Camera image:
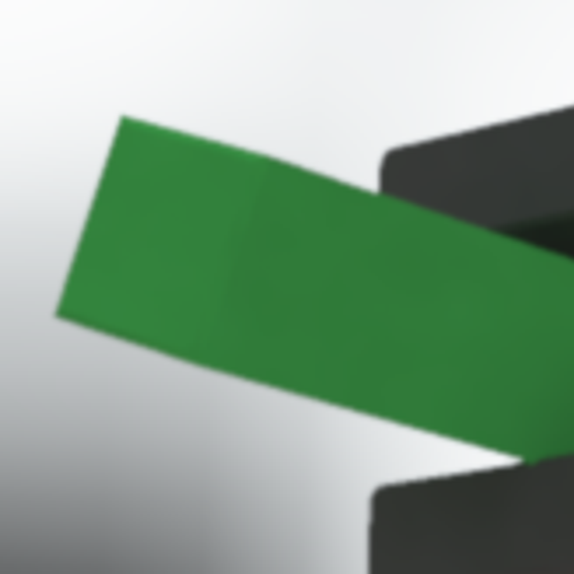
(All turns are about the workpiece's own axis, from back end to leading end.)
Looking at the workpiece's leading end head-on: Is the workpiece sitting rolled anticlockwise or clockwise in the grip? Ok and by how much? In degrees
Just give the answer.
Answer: 23° clockwise
